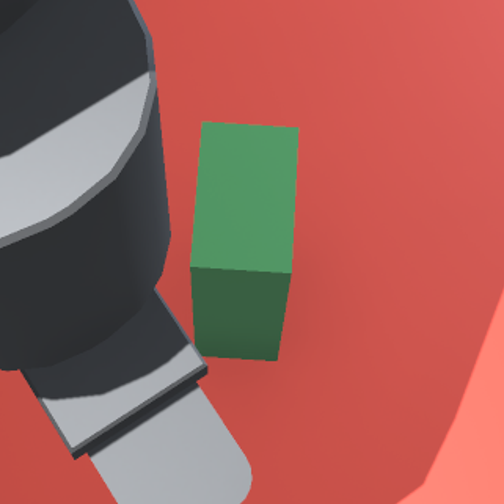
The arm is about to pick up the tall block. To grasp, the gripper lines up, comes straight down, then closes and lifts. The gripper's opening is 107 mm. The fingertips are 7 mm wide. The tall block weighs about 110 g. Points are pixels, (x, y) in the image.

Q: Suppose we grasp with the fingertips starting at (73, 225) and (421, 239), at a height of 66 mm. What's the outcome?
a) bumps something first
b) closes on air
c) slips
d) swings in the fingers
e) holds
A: e
